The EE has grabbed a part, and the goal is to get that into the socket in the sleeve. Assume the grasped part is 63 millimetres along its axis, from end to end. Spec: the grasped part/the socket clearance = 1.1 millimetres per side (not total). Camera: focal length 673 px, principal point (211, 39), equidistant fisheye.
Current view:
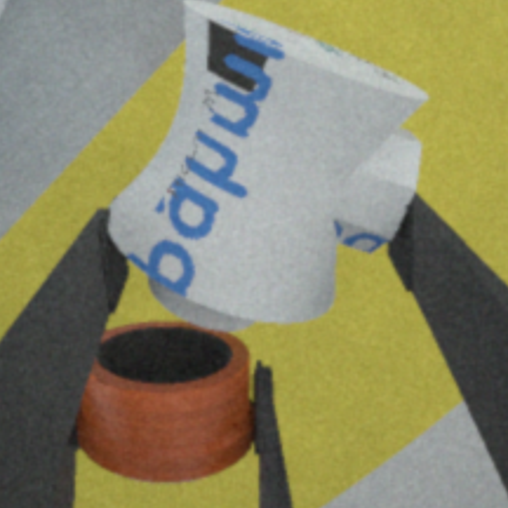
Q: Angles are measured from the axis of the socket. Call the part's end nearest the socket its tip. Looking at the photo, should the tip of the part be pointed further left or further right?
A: It should be pointed further right.

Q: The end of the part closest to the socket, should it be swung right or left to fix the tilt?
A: It should be swung right.

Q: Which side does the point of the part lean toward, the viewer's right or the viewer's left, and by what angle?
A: The viewer's left, 20°

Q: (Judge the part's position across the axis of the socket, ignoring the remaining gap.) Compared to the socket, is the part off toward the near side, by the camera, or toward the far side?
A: Toward the far side, 6.2 mm.

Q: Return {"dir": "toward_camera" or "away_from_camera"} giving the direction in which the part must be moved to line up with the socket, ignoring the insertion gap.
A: {"dir": "toward_camera"}

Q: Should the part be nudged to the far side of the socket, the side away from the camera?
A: No

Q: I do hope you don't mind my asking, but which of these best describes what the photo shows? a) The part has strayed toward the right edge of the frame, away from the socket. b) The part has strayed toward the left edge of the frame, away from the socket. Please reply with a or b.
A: a

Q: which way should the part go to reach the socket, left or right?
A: left

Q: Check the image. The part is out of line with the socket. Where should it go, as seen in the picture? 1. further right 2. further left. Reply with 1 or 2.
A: 2

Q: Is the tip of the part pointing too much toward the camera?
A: No
